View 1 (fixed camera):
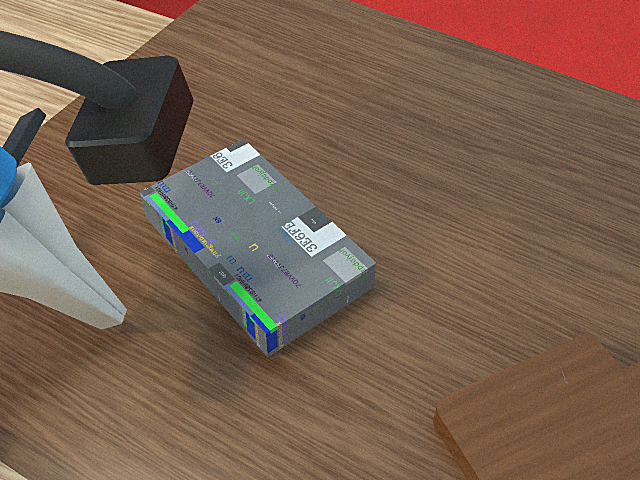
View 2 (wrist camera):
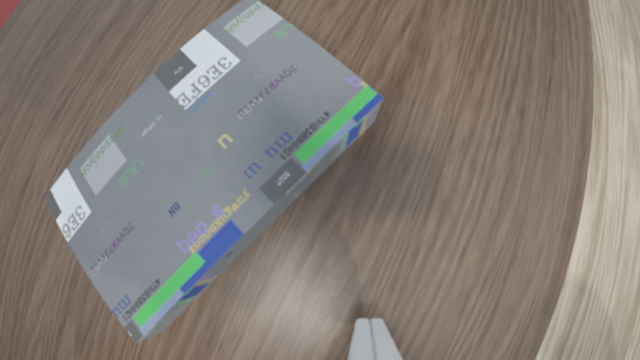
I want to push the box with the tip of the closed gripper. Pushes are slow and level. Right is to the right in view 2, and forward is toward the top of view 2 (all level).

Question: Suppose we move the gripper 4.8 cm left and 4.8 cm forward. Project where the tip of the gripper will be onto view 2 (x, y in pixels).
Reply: [229, 194]

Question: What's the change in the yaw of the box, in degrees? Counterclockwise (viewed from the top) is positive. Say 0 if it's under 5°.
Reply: 0

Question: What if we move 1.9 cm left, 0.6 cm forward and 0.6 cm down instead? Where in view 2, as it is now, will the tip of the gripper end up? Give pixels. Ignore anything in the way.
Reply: [311, 311]

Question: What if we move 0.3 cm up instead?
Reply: [368, 334]

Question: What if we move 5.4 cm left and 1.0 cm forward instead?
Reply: [212, 299]

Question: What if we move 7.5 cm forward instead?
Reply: [363, 120]
